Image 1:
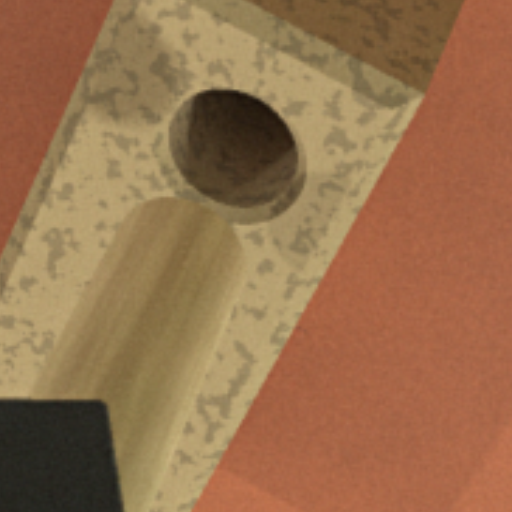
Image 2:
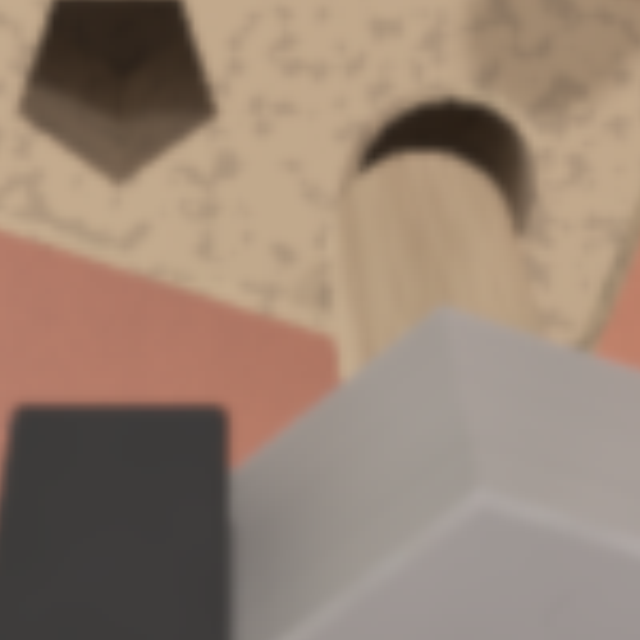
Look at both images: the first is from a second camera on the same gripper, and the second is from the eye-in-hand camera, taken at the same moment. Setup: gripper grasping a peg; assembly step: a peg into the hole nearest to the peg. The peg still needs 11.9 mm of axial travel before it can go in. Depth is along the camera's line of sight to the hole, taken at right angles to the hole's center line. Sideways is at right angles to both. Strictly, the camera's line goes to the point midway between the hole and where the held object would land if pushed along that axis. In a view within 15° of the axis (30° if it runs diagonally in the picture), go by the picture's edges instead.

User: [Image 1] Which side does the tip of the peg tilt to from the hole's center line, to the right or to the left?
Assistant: Left
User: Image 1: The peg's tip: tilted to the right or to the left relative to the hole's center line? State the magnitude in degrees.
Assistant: Left, 3°
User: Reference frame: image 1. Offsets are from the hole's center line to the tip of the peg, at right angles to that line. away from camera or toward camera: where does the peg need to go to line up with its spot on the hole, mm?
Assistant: toward camera, 3.0 mm
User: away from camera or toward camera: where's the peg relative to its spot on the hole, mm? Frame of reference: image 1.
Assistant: away from camera, 3.0 mm
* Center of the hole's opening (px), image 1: (228, 154)
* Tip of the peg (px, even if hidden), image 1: (184, 248)
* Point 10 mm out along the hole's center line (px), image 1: (196, 208)
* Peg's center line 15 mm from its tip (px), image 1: (135, 351)
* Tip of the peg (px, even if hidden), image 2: (418, 237)
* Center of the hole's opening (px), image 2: (448, 191)
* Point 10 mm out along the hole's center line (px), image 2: (464, 234)
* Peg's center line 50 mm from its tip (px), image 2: (489, 589)
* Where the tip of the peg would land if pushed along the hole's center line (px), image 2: (403, 186)
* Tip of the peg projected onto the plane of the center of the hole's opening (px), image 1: (222, 182)
